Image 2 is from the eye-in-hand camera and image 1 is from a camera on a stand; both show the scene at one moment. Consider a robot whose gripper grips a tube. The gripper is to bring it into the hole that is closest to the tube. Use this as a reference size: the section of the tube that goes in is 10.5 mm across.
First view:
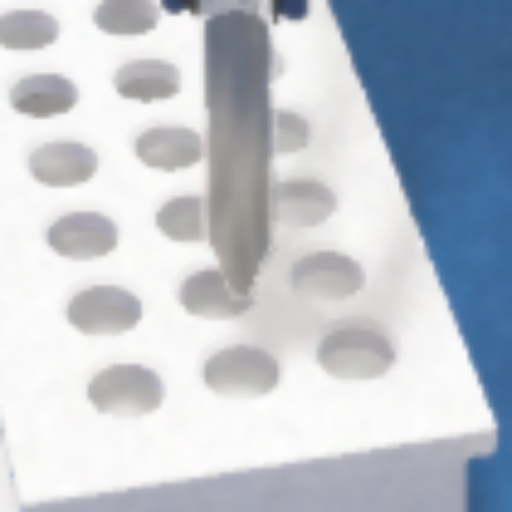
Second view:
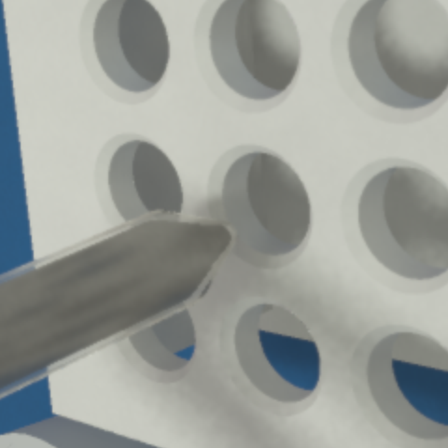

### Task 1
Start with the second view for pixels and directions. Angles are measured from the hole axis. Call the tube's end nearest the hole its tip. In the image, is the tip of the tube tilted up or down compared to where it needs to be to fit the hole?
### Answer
up
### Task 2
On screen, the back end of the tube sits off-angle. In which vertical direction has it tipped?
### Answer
Down
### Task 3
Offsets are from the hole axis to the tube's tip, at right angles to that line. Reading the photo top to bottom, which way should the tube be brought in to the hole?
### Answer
Toward the top
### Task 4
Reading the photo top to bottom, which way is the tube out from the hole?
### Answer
Toward the bottom
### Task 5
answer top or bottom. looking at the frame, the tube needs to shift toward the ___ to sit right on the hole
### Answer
top
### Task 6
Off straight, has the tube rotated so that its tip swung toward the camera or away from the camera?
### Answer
Away from the camera
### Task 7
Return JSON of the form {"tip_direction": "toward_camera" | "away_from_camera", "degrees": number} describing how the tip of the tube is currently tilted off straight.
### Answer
{"tip_direction": "away_from_camera", "degrees": 3.1}
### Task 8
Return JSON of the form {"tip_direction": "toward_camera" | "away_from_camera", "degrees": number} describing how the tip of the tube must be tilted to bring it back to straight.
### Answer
{"tip_direction": "toward_camera", "degrees": 3.1}
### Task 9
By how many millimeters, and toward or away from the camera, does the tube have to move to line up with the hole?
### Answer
4.2 mm toward the camera.
